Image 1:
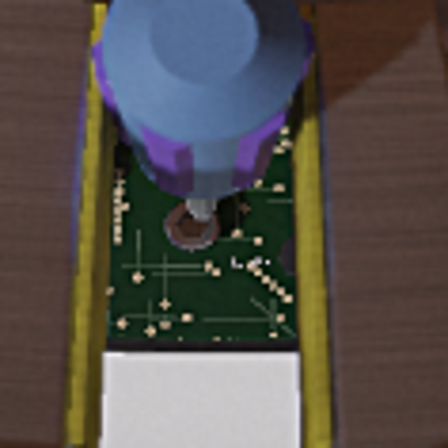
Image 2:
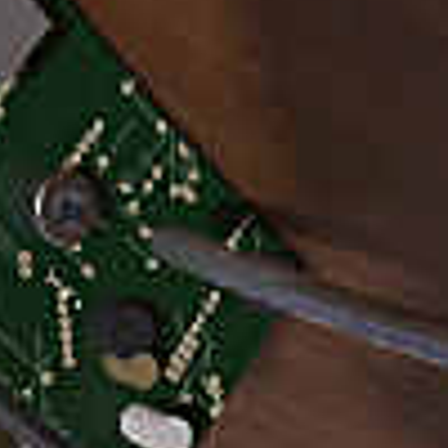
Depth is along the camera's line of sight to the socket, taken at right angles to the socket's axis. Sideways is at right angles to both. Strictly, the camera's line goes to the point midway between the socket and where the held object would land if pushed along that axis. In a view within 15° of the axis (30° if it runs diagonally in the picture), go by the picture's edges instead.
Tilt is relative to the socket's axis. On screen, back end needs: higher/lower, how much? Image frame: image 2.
Higher, 3°
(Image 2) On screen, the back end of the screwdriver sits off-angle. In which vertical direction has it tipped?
Down
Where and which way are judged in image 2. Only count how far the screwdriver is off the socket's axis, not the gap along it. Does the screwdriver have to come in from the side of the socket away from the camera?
Yes
